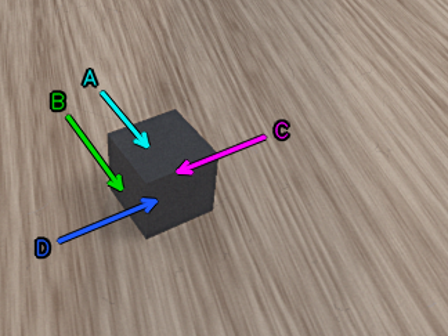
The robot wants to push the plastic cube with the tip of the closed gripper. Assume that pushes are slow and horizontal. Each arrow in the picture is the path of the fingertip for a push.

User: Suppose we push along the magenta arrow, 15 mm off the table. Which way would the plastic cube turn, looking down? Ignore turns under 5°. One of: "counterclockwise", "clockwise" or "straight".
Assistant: clockwise
